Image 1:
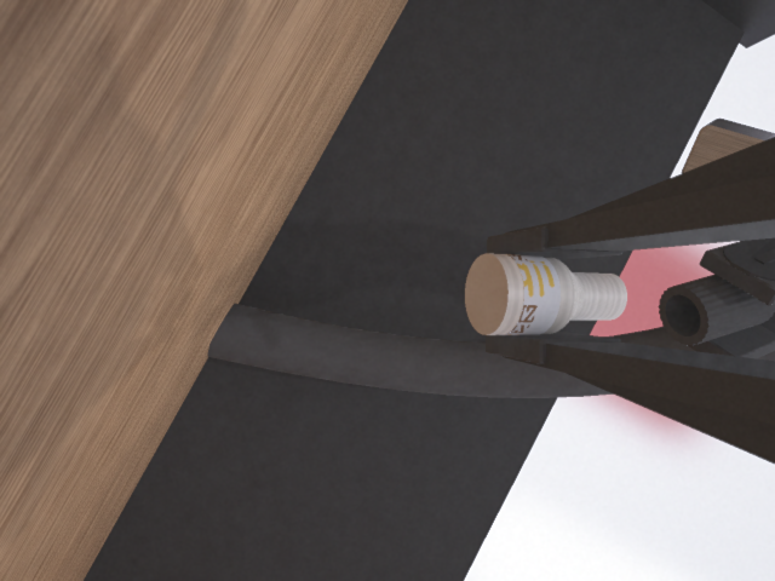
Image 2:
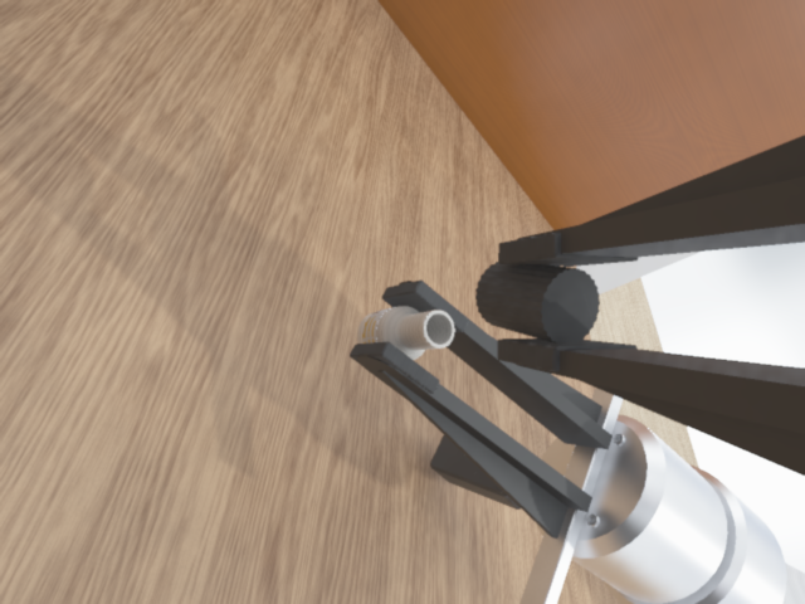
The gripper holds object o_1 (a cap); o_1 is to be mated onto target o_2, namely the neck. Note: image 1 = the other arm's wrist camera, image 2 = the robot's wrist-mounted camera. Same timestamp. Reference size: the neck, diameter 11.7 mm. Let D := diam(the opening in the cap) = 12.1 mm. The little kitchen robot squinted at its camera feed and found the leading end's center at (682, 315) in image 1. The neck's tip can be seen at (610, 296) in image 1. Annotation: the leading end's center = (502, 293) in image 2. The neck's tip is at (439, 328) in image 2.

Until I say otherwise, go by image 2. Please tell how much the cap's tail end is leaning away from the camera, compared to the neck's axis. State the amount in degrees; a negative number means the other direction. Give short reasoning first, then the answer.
If it were straight, the cap would be seen about 43° from end-on
It's seen about 38° from end-on
Its tail end leans 43 - 38 = 5° nearer to the camera, so its leading end points further from the camera
Final answer: -5
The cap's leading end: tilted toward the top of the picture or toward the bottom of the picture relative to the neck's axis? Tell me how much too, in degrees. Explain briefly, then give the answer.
Leading end at (502, 293)
20 mm back along its center line: (557, 304)
If it were straight, that would be at (562, 281)
The difference has a component of 21.6 px toward the bottom of the picture
At about 4.4 px/mm, that's 21.6 / 4.4 = 4.9 mm
Its tail end leans asin(4.9 / 20) = 14° that way, so its leading end points toward the top of the picture
Final answer: Up, 14 degrees
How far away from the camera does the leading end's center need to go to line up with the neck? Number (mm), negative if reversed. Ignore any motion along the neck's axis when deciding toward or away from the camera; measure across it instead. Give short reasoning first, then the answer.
Image 2: leading end at (502, 293), neck at (439, 328)
Image 1: leading end at (682, 315), neck at (610, 296)
Let g be the gap along the axis, d the offset away from image 2's camera, and s the offset downward in image 2
s ≈ -6.7 mm
In image 2 it looks 17.4 mm out along the axis: 0.58 g + 0.81 d + 0.03 s = 17.4
In image 1 it looks 4.9 mm across the axis (down is positive): 0.67 d - 0.74 s = 4.9
Solving: g = 30.5 mm, d = -0.1 mm
Final answer: 0.1
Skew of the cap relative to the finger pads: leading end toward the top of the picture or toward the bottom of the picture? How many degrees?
Up, 7 degrees
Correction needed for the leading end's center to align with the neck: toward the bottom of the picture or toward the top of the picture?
Down
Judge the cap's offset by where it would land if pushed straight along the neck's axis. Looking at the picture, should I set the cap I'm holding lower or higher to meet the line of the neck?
lower
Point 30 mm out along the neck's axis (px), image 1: (696, 298)
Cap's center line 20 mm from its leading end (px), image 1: (736, 299)
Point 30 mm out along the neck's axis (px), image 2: (506, 319)
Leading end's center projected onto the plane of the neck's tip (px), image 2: (435, 307)
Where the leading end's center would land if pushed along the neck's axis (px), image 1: (596, 315)
